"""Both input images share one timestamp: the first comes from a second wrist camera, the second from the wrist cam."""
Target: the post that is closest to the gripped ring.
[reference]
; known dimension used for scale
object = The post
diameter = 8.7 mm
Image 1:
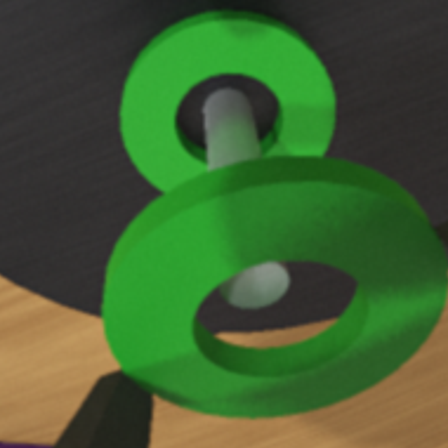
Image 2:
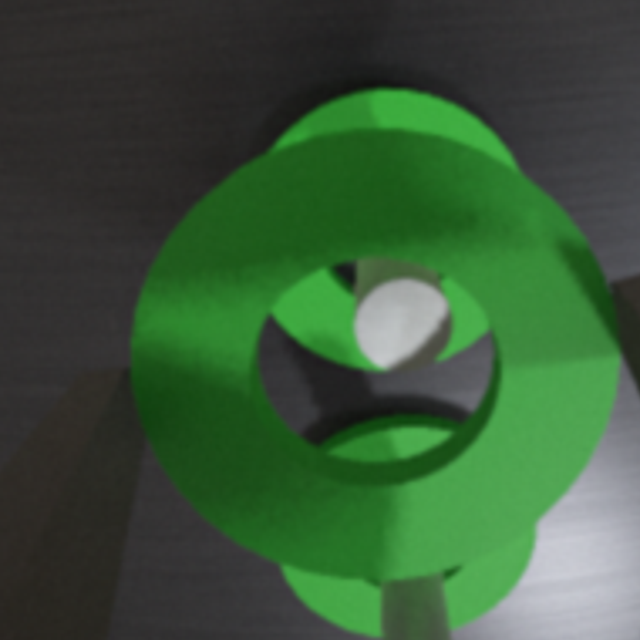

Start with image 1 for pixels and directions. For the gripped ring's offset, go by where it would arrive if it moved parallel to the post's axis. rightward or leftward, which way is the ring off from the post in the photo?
rightward

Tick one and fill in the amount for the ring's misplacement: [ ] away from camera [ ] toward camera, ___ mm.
Toward camera, 2 mm
